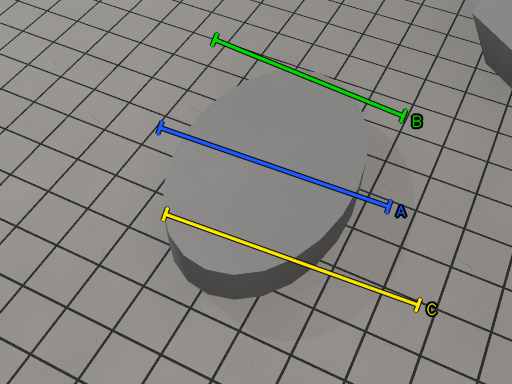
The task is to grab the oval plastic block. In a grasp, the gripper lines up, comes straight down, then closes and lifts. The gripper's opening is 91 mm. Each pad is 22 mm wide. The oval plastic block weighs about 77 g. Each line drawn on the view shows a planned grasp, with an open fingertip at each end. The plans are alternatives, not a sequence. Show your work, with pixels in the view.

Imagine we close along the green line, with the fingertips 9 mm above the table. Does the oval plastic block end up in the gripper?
Open fingertips: (214, 39) and (403, 116)
Way in: clear.
The fingers overlap it by 7 mm from their tips.
They meet a corner or a slope.
That's too steep for friction to hold.
Answer: No.

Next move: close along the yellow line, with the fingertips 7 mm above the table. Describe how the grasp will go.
Open fingertips: (165, 214) and (418, 304)
Way in: a finger hits the oval plastic block at (176, 175).
Answer: A finger hits the oval plastic block on the way in.
